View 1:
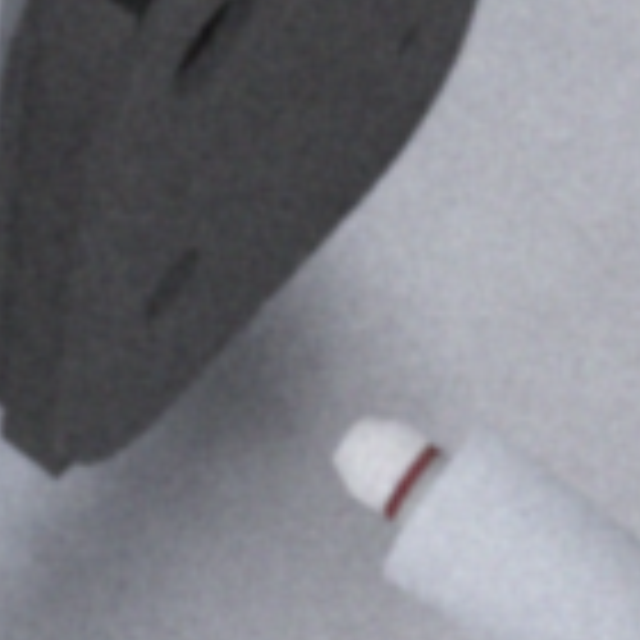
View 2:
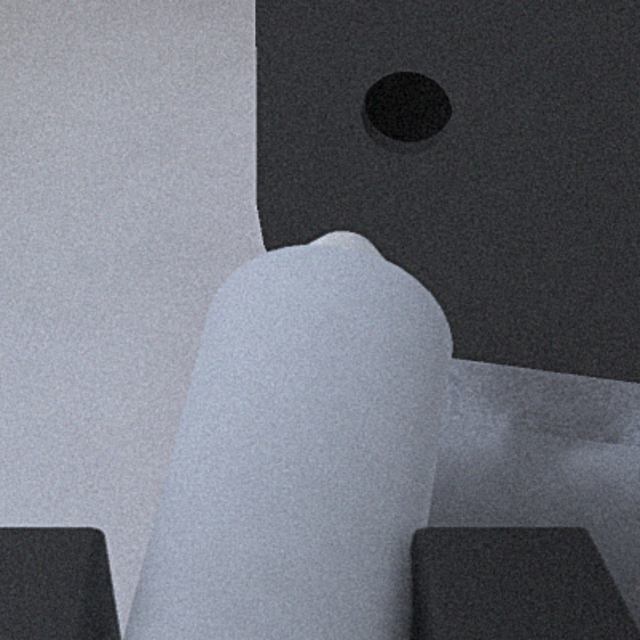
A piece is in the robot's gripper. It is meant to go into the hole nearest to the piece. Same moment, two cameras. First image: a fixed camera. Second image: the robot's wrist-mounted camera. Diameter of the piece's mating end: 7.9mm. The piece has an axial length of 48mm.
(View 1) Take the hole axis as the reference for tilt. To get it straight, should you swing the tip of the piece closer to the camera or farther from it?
farther
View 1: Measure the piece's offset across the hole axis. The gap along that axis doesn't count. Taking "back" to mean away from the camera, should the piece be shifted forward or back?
back
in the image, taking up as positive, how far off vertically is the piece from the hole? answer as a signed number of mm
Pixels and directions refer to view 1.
-2.1 mm
